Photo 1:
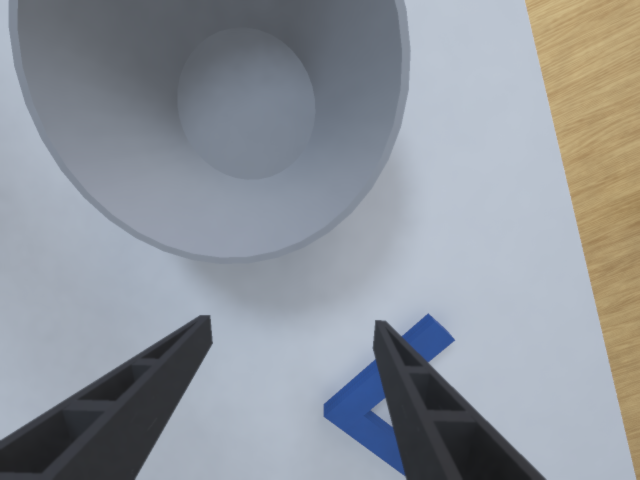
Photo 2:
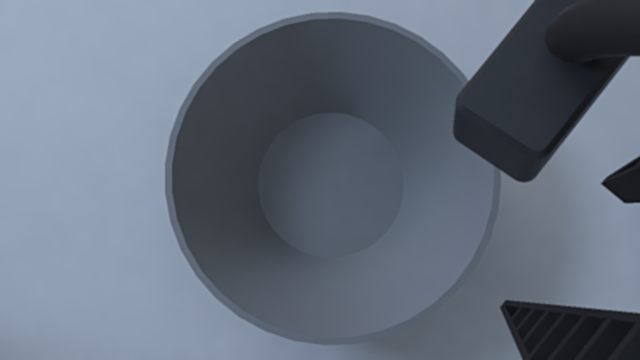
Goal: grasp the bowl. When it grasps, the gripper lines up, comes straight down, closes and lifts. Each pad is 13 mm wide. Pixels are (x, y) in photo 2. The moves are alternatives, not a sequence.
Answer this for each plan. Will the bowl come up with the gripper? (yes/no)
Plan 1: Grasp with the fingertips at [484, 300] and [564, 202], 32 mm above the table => no
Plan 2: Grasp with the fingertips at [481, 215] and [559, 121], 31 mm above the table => no
